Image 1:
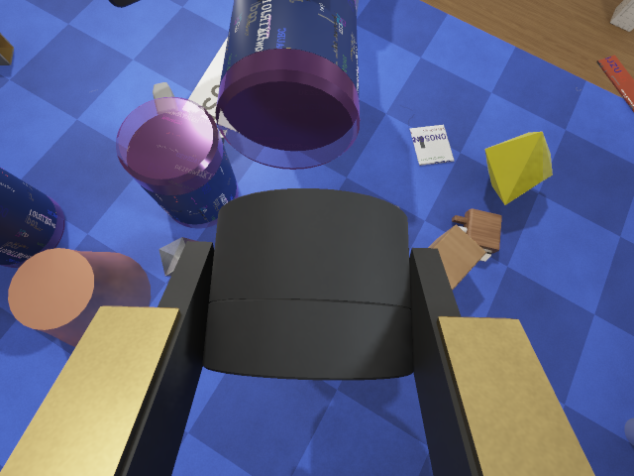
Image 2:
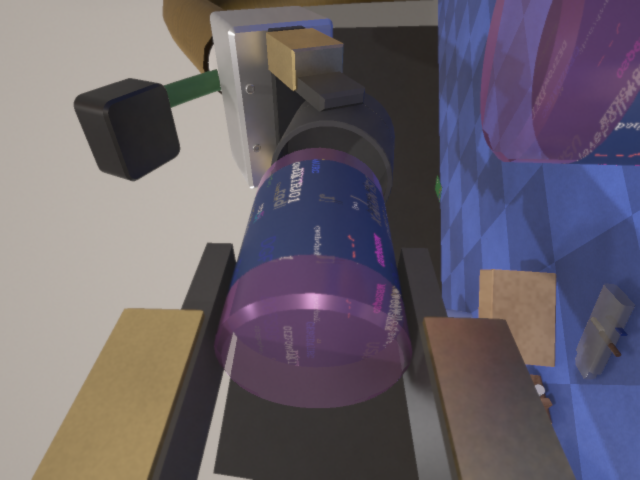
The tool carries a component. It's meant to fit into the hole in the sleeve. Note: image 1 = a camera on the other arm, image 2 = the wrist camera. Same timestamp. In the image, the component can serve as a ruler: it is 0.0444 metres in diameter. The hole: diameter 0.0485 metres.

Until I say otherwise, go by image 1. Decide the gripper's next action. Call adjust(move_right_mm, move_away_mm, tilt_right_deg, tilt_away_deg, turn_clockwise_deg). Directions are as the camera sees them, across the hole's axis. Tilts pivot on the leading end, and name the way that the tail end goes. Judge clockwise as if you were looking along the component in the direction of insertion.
adjust(8.6, -1.0, 0, -9, 0)

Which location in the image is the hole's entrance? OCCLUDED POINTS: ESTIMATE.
[313, 223]

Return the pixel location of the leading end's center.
[288, 132]

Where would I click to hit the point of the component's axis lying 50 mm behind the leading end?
[295, 22]

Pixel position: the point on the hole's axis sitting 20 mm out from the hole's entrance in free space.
[315, 159]

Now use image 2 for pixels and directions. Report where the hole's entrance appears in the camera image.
[330, 180]

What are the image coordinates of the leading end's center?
[319, 202]

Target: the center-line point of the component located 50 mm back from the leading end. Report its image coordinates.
[314, 317]

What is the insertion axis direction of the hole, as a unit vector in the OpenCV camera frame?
[0.18, -0.64, 0.75]

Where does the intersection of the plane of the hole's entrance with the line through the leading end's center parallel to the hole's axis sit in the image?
[331, 162]

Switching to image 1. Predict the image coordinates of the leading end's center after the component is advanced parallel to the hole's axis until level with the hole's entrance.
[283, 222]

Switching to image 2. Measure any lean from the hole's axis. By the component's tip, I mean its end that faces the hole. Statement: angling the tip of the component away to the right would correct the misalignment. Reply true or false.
true

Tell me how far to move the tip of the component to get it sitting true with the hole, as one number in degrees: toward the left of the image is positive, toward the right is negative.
-8°

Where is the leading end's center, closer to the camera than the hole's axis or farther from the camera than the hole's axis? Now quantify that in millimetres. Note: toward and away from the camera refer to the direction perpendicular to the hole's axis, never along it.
closer, 8.6 mm

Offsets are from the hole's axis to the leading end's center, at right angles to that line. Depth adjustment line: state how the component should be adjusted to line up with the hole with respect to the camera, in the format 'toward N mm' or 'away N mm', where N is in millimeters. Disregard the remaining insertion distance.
away 8.6 mm
